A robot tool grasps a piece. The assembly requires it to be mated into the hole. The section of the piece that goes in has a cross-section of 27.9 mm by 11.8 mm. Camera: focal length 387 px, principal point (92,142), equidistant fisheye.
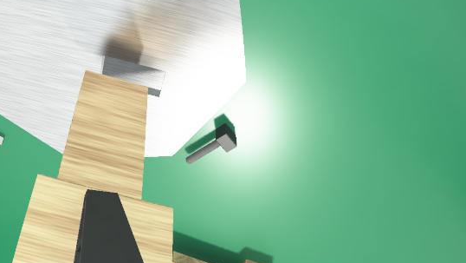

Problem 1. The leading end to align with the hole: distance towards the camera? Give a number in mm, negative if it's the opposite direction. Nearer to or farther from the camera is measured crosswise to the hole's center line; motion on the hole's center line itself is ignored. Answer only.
0
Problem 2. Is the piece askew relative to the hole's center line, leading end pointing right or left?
Left
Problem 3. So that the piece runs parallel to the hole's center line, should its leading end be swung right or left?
Right
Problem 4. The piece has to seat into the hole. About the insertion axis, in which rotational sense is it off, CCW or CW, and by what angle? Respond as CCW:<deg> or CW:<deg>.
CW:7
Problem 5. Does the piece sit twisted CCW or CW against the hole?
It sits twisted 7° CW.
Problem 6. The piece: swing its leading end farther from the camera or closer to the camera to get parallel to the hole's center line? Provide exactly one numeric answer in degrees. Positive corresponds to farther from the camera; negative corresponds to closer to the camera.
+7
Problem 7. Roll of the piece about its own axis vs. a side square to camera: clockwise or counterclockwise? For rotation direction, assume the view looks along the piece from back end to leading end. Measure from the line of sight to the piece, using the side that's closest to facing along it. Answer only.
Clockwise
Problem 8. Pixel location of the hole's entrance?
(131,76)
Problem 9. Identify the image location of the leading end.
(113,88)
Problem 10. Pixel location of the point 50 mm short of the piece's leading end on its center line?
(99,177)
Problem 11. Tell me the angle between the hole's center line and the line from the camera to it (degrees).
28 degrees
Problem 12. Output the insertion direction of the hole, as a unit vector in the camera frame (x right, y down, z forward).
[0.25, -0.59, 0.77]
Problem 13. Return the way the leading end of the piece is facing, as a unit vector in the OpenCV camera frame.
[0.14, -0.71, 0.69]
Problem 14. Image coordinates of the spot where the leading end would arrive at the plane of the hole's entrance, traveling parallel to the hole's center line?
(120,71)
